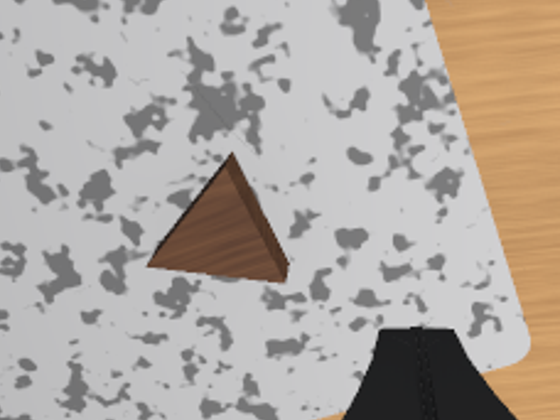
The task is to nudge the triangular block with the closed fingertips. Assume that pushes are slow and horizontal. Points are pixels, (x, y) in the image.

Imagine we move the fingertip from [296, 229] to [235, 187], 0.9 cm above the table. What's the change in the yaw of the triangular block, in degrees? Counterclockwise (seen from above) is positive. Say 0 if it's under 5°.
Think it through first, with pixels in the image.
In the image, it goes mostly left.
The center of mass is at [222, 231].
The push's line passes above the center of mass.
Pushing left, above the center of mass, turns it counterclockwise.
Answer: 21
